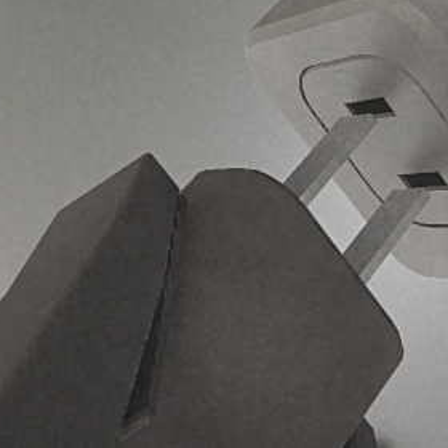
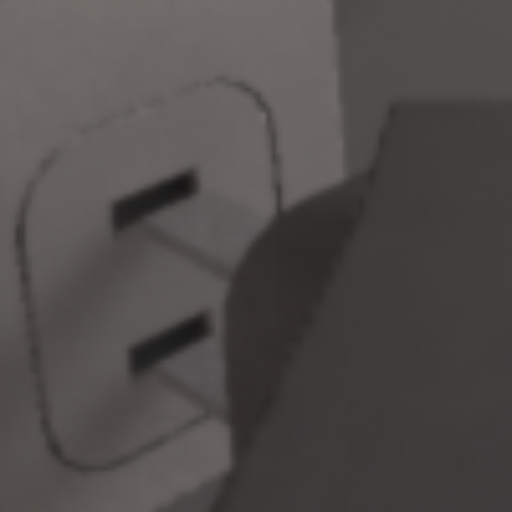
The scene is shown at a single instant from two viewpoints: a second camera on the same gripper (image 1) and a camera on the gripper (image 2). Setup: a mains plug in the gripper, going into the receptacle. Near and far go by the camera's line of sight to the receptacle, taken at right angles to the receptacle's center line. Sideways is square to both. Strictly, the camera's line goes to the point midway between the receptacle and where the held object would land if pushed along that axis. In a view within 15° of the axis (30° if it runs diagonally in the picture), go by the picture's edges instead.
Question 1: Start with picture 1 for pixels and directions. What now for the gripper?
It's lined up and straight, so guide it straight in.
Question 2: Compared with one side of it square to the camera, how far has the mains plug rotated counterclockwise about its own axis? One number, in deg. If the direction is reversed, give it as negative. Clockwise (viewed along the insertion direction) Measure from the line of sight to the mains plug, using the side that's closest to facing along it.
-28
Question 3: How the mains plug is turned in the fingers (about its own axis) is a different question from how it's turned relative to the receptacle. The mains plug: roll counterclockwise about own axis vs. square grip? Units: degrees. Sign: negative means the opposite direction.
0
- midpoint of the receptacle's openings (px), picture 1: (397, 146)
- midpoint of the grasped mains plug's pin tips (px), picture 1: (386, 155)
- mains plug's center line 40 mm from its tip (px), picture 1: (189, 400)
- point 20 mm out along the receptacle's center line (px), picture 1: (310, 257)
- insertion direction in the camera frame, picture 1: [0.60, -0.60, 0.53]
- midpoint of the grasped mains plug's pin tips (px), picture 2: (182, 283)
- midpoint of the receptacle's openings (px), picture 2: (164, 274)
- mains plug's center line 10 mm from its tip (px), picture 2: (261, 330)
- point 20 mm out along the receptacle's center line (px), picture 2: (325, 371)
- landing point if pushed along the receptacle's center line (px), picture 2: (168, 274)
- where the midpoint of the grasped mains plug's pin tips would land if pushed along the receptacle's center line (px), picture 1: (394, 145)
